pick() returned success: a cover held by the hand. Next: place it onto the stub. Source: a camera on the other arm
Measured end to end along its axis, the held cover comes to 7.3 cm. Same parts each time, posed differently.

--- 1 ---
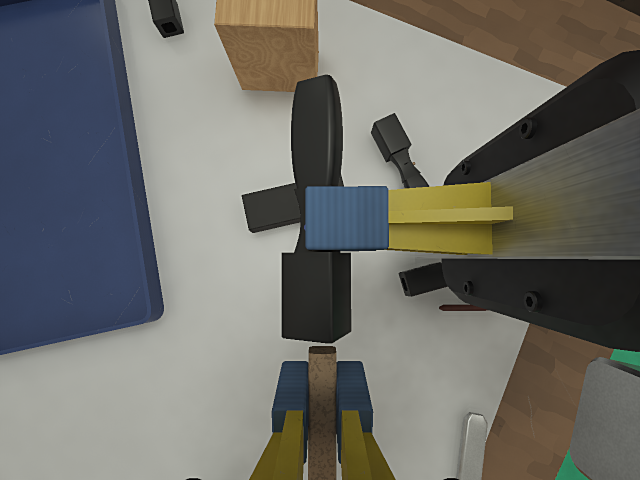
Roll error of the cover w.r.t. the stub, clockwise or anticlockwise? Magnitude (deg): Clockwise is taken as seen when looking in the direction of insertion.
Clockwise, 25 degrees
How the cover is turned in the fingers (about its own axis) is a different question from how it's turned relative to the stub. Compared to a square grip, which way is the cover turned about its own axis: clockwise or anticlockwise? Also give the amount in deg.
Clockwise, 25 degrees
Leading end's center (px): [317, 334]
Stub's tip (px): [322, 349]

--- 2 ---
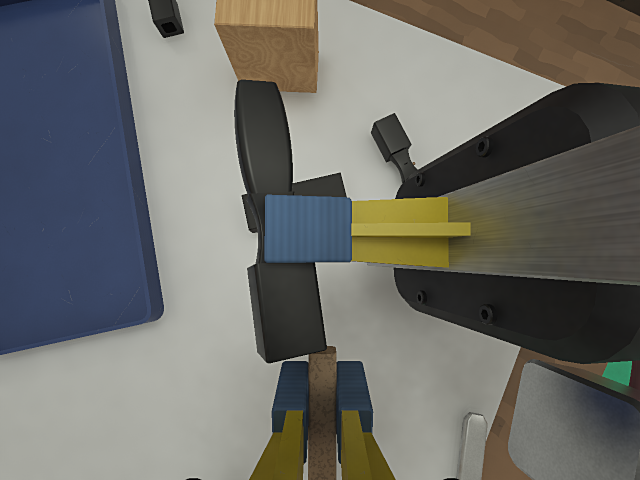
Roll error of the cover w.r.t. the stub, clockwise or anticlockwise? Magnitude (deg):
Anticlockwise, 20 degrees
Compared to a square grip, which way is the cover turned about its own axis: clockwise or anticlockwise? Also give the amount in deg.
Anticlockwise, 10 degrees
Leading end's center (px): [290, 351]
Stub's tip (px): [322, 349]

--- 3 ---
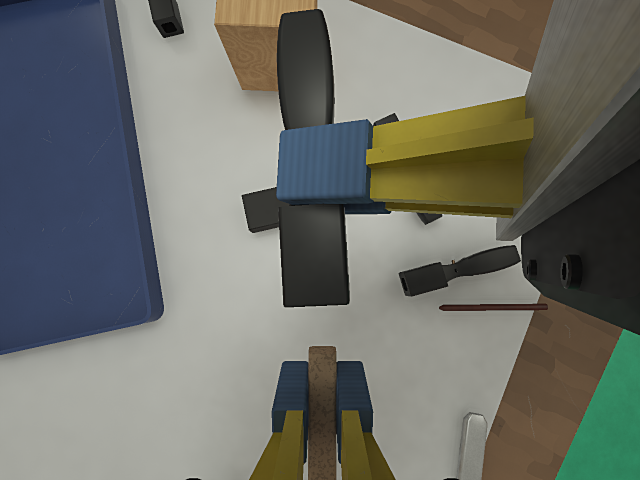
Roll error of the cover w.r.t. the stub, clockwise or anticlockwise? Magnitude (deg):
Clockwise, 5 degrees
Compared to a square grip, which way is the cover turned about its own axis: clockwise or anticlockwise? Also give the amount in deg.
Anticlockwise, 19 degrees
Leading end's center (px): [319, 301]
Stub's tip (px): [322, 349]

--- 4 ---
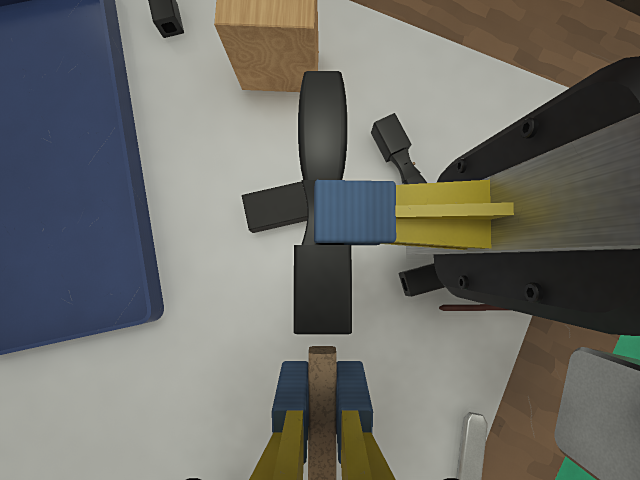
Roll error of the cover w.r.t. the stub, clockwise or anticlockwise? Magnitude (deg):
0 degrees
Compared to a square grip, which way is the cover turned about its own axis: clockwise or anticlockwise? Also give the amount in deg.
Clockwise, 4 degrees
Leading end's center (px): [322, 328]
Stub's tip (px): [322, 349]

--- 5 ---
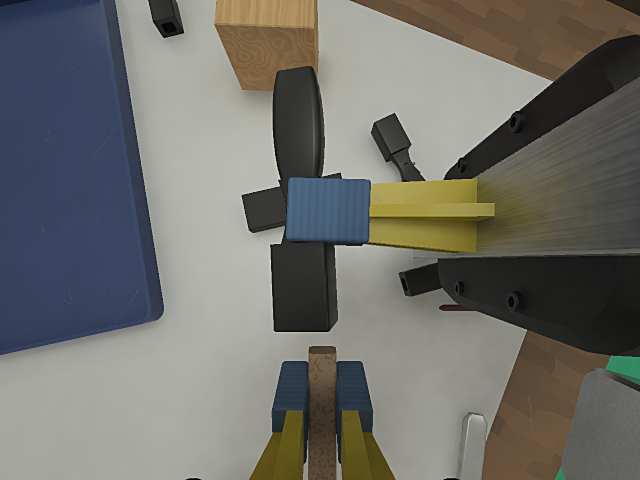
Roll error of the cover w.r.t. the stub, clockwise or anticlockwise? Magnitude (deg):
Clockwise, 12 degrees
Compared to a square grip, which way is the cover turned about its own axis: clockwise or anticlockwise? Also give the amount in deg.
Clockwise, 9 degrees
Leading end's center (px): [307, 325]
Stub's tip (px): [322, 349]

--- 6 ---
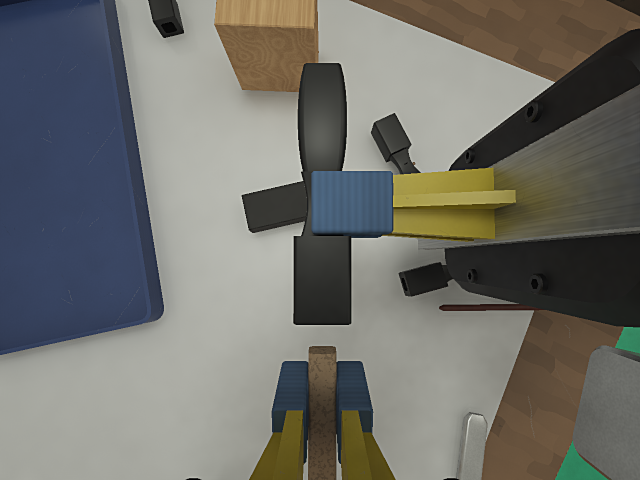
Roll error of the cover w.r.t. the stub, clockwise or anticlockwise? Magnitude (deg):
0 degrees
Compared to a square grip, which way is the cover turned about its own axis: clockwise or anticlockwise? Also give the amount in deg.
0 degrees
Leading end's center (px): [322, 319]
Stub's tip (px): [322, 349]

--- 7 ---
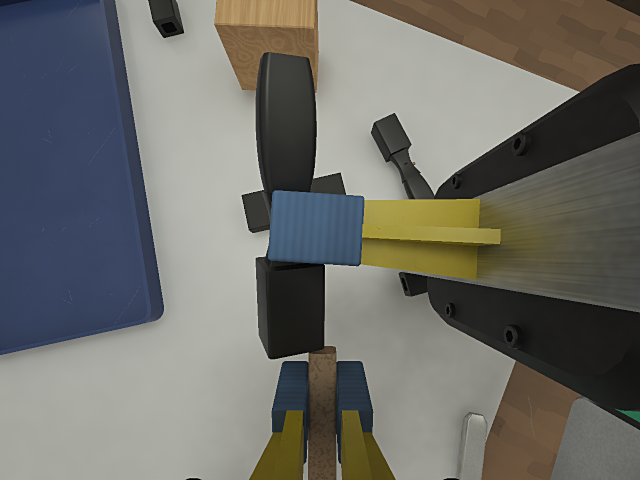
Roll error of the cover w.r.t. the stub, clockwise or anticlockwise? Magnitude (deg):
Anticlockwise, 22 degrees
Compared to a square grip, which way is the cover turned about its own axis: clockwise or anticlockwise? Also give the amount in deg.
Anticlockwise, 22 degrees
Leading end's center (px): [290, 341]
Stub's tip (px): [322, 349]

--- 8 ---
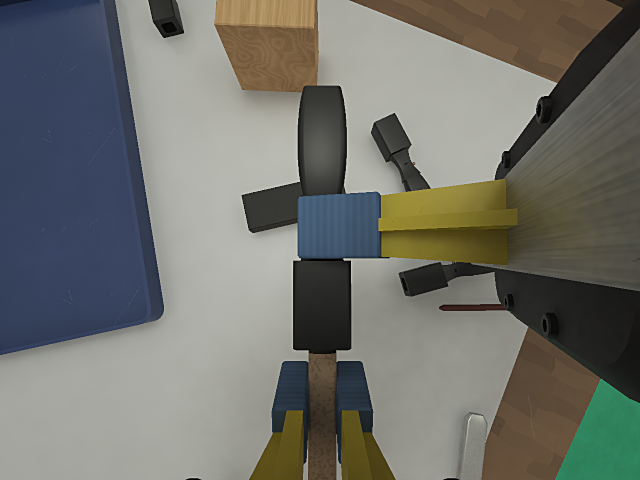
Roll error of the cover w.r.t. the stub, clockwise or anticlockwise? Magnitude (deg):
0 degrees
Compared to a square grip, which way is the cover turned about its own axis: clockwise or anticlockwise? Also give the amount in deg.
Anticlockwise, 18 degrees
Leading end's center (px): [322, 342]
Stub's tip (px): [322, 349]
